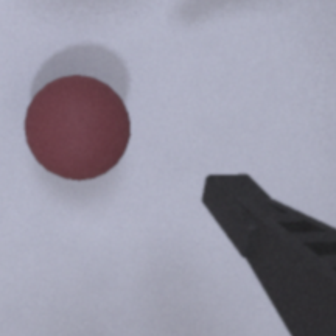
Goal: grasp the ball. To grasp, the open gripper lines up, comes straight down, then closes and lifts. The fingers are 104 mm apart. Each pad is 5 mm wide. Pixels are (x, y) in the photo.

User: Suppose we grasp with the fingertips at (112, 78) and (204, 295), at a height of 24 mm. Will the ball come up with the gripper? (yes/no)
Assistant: no
